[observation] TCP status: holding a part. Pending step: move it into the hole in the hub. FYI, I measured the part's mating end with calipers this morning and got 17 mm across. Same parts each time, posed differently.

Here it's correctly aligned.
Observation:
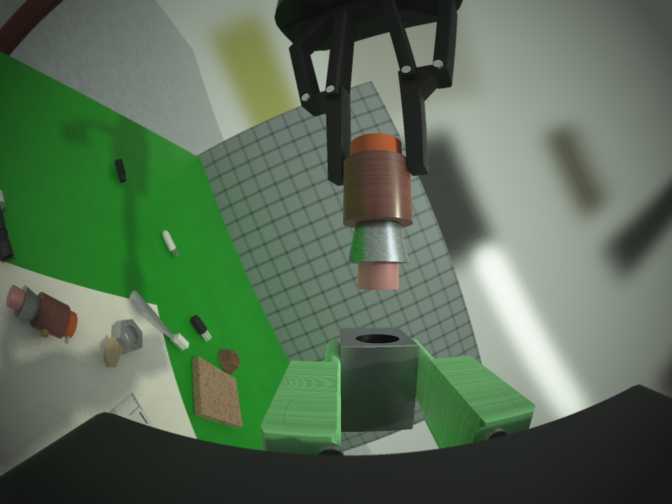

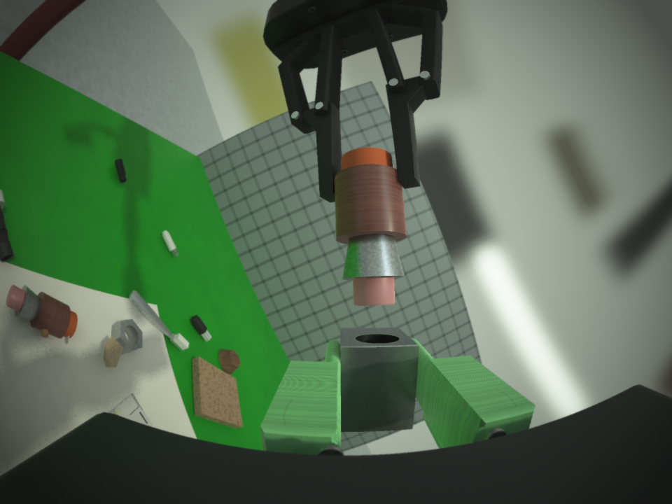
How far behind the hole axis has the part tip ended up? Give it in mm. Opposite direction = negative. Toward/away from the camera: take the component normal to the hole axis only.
-2.2

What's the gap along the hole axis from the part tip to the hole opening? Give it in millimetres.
14.7 mm

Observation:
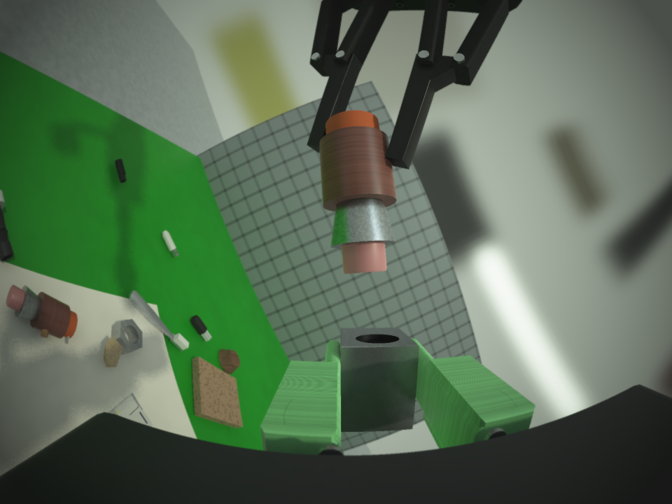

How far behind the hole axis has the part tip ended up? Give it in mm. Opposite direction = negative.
-7.4

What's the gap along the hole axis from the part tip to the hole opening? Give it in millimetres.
27.8 mm

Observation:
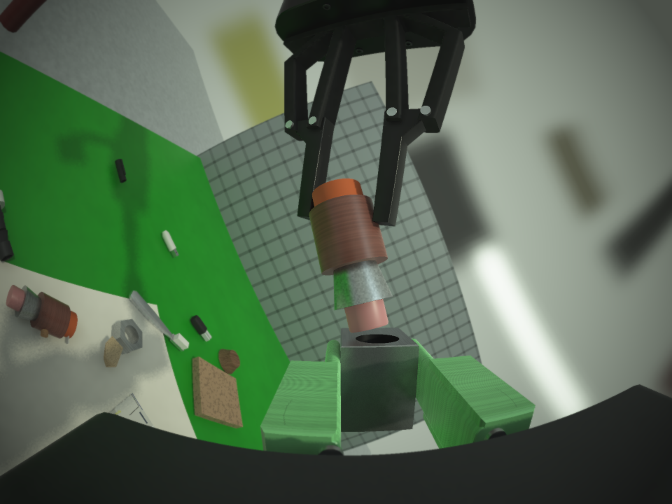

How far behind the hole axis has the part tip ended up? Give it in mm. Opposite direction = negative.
+1.7

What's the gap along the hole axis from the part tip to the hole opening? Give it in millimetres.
4.1 mm

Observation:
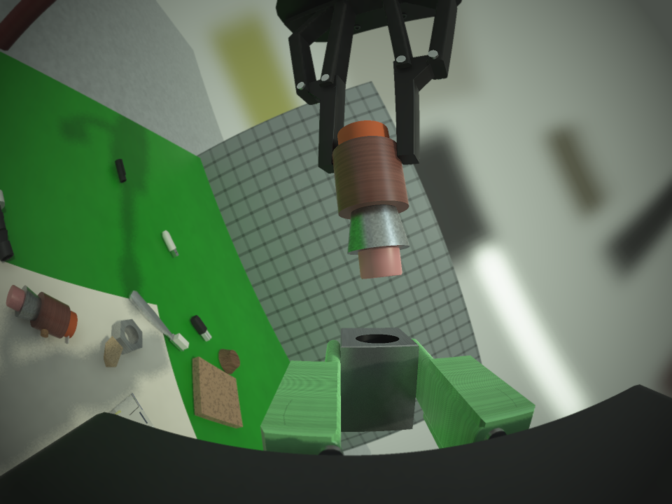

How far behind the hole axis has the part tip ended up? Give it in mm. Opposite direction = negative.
-3.6

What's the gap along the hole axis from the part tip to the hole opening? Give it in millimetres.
26.0 mm

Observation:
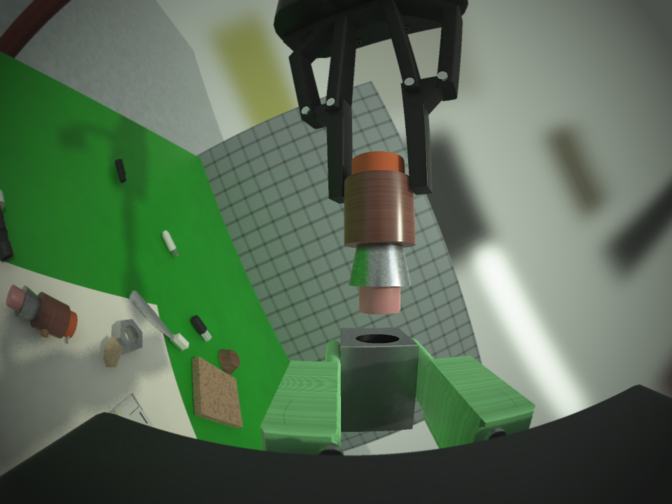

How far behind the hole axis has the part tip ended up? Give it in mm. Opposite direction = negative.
-1.7

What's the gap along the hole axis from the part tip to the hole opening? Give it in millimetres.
11.7 mm

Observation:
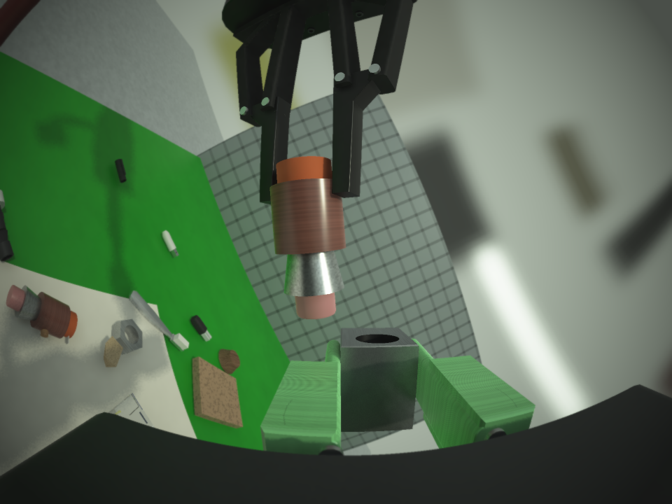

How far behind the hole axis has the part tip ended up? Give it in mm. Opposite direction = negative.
+3.8

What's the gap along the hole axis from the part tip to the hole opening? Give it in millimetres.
10.1 mm

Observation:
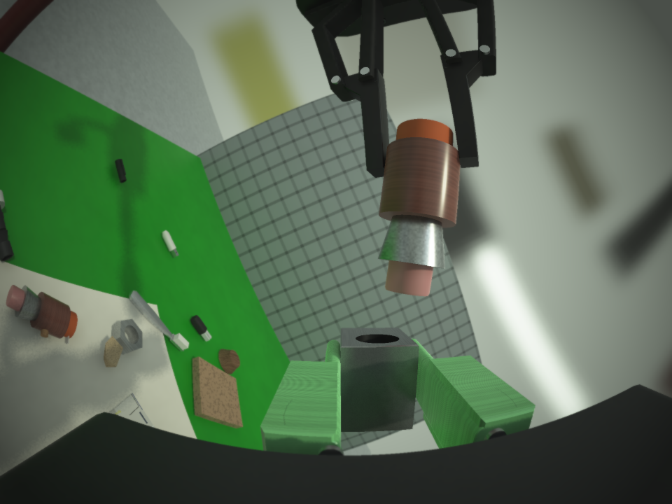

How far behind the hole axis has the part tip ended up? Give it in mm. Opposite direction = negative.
-11.3

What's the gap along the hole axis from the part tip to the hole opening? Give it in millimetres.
20.2 mm
